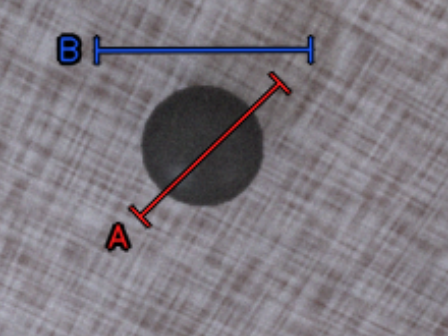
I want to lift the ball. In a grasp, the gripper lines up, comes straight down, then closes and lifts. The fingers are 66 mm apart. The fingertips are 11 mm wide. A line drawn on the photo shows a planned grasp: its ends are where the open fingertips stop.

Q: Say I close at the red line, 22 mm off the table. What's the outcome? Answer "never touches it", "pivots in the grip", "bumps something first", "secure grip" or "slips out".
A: secure grip
